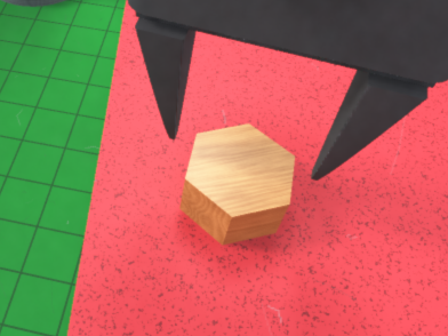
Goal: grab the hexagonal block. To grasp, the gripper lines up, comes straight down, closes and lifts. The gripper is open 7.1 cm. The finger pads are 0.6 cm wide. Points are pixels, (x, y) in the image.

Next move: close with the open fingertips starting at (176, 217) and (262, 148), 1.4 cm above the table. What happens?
It's held firmly, and lifts cleanly.
